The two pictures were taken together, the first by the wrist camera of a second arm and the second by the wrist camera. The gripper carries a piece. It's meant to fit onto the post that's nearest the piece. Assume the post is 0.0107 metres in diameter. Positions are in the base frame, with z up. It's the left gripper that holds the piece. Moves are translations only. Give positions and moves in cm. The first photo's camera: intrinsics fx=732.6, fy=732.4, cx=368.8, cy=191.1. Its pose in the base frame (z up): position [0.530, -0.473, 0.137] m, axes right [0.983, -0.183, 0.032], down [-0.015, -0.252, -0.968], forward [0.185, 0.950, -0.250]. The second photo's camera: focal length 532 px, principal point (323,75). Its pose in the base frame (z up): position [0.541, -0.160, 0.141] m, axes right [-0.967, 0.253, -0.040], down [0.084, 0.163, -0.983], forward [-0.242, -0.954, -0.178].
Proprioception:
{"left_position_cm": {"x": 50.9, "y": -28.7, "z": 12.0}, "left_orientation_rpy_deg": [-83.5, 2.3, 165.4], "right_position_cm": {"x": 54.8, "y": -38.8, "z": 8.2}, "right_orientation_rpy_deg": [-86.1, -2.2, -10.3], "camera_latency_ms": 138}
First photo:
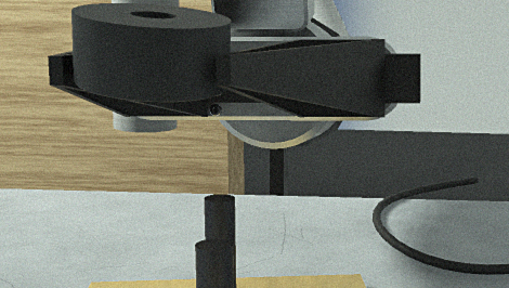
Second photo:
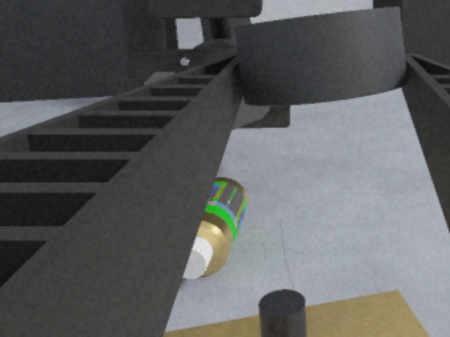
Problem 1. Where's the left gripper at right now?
{"x": 50.9, "y": -28.7, "z": 12.0}
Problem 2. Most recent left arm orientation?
[-83.5, 2.3, 165.4]
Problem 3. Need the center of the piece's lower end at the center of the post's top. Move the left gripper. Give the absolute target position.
{"x": 52.3, "y": -28.0, "z": 7.4}
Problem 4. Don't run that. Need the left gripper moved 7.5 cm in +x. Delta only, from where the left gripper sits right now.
{"x": 7.5, "y": 0.0, "z": 0.0}
